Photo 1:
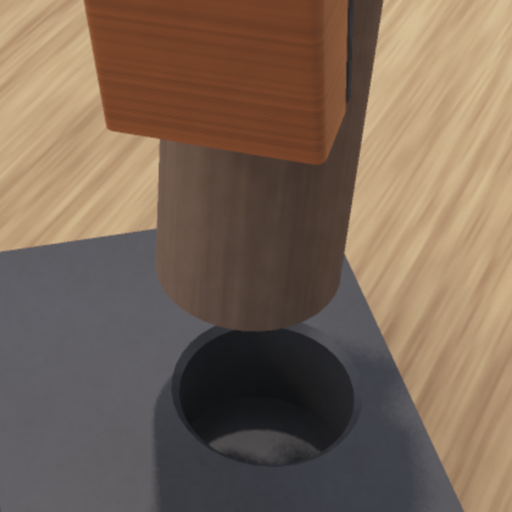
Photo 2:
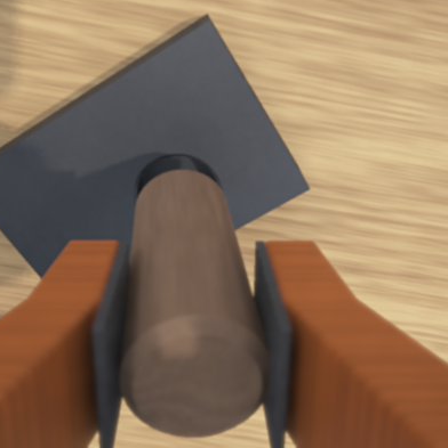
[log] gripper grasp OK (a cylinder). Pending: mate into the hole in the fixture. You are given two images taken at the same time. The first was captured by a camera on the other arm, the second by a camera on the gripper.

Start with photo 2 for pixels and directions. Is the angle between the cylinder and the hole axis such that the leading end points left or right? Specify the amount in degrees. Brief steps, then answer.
Leading end at (181, 209)
50 mm back along its center line: (192, 337)
If it were straight, that would be at (175, 338)
The difference has a component of 16.9 px right
At about 6.07 px/mm, that's 16.9 / 6.07 = 2.8 mm
Its rear end leans asin(2.8 / 50) = 3° that way, so its leading end points left
So: Left, 3 deg
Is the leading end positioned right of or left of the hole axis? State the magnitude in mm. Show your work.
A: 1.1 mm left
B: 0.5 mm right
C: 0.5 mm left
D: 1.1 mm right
Leading end at (181, 209), hole at (177, 195)
Gap along the axis ≈ 18.1 mm
Pushed straight in, it lands at (182, 182)
Its miss has a component of 4.0 px right
Scale that way ≈ 3.57 px/mm
Offset = 4.0 / 3.57 = 1.1 mm
So: D
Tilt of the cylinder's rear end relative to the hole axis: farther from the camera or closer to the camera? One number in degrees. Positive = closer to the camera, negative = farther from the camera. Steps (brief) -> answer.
Leading end at (181, 209)
50 mm back along its center line: (192, 337)
If it were straight, that would be at (175, 338)
The difference has a component of 1.7 px closer to the camera
At about 4.98 px/mm, that's 1.7 / 4.98 = 0.3 mm
Its rear end leans asin(0.3 / 50) = 0° that way
So: 0
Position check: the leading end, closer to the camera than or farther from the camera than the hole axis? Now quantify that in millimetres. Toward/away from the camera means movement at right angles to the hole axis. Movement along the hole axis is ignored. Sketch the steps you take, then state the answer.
Photo 2: leading end at (181, 209), hole at (177, 195)
Photo 1: leading end at (247, 276), hole at (267, 387)
Let g be the gap along the axis, d the offset away from photo 2's camera, and s the offset to the right in photo 2
s ≈ 1.1 mm
In photo 2 it looks 3.3 mm out along the axis: 0.4 g + 0.92 d - 0.01 s = 3.3
In photo 1 it looks 13.1 mm out along the axis: 0.64 g - 0.19 d + 0.75 s = 13.1
Solving: g = 17.9 mm, d = -4.2 mm
So: Closer, 4.2 mm
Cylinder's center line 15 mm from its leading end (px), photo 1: (256, 182)
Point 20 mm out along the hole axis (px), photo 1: (278, 281)
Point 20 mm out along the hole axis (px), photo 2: (175, 228)
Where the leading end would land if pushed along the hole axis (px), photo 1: (239, 371)
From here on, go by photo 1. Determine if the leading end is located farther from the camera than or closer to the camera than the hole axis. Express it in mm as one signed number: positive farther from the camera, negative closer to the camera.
+2.2
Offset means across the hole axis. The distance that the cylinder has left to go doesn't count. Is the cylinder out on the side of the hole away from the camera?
Yes
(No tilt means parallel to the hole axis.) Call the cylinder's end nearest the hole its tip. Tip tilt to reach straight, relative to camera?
3° away from the camera.
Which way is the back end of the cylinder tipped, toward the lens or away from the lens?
Away from the lens
